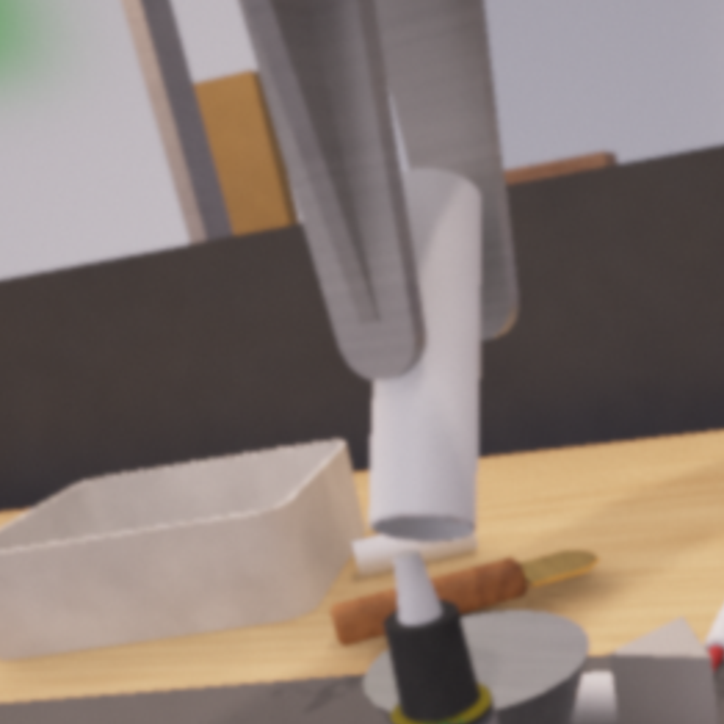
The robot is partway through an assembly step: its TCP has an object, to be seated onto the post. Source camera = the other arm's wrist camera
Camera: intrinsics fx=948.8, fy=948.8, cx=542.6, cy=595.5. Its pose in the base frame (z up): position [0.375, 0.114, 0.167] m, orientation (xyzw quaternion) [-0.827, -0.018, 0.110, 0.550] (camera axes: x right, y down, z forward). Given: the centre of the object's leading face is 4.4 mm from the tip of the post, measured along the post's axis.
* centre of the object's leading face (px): (423, 529)
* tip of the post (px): (406, 554)
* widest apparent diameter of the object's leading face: 107 px
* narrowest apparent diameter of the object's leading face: 28 px
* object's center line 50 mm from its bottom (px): (431, 223)
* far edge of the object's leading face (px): (417, 542)
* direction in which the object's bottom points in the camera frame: [0.00, 0.98, -0.20]
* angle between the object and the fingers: 35°
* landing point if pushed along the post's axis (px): (429, 557)
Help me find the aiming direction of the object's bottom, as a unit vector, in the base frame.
[-0.05, -0.57, -0.82]
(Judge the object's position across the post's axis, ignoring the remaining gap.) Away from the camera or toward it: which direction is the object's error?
Toward the camera.
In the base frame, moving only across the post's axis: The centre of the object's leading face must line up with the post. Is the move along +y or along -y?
+y
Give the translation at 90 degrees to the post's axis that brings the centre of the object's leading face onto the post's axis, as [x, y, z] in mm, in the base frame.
[-4.4, 2.7, 0.0]
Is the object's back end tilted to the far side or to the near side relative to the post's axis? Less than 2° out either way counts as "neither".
far side
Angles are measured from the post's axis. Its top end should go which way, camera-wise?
Toward the camera.
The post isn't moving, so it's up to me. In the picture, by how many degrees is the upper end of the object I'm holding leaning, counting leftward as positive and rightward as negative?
-14°
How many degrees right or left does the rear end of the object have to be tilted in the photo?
14° left.
